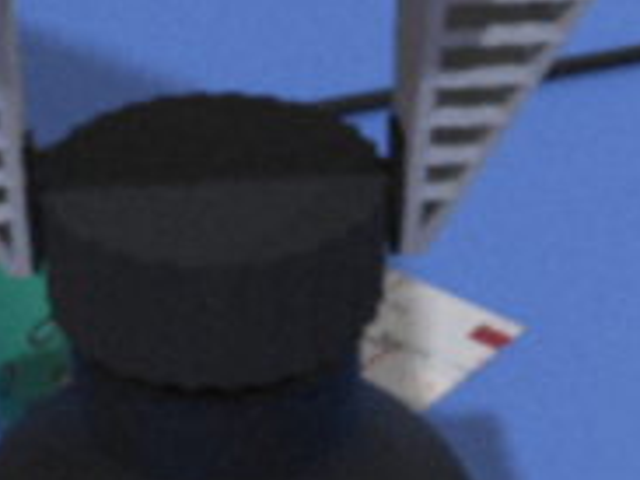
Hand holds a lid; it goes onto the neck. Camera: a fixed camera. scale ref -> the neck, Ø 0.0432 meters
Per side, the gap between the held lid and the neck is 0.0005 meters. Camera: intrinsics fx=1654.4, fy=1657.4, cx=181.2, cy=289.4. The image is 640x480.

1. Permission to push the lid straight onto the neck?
Yes. It's lined up and straight, so slide it straight on.
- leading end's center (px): [214, 287]
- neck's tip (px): [214, 308]
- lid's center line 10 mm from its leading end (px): [213, 228]
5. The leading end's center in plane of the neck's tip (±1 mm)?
no
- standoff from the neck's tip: 4 mm
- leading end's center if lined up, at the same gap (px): [214, 286]
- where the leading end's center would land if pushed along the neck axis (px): [215, 309]
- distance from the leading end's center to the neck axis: 0 mm
